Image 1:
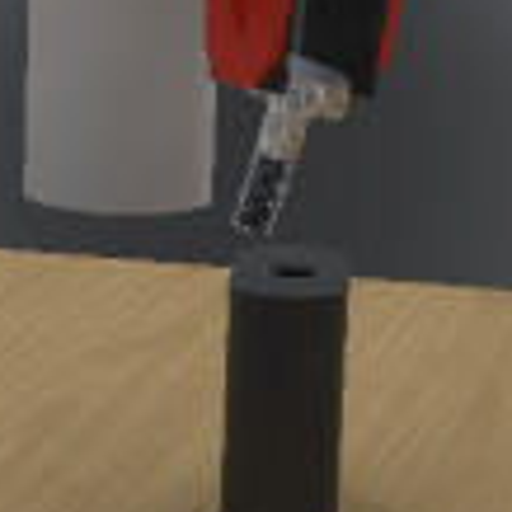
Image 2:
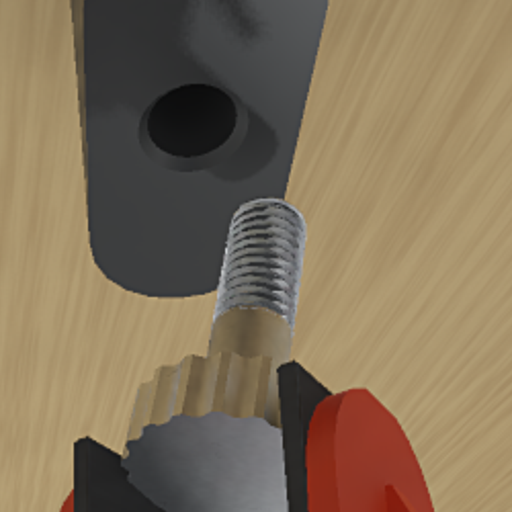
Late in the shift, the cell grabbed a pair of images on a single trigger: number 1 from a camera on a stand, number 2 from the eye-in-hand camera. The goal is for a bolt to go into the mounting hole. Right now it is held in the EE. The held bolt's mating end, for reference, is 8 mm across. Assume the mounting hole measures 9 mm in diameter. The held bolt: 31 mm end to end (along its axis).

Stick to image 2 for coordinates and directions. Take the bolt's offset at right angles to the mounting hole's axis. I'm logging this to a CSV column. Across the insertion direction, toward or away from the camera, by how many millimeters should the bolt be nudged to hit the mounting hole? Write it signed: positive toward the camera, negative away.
8

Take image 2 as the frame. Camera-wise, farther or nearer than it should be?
Farther

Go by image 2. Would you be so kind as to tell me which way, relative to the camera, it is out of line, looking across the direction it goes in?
Away from the camera

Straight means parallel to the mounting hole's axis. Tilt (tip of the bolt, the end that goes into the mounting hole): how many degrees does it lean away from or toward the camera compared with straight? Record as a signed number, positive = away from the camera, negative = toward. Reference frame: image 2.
7°

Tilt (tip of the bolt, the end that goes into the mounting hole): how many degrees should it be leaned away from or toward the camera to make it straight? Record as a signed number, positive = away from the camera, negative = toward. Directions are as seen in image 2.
-7°

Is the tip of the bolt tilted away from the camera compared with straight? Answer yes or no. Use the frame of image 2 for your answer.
yes

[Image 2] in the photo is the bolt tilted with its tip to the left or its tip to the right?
right

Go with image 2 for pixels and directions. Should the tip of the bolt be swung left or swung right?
It should be swung left.

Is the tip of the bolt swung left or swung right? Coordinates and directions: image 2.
It's swung right.

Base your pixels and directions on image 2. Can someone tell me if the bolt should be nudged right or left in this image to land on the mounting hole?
It should be nudged left.
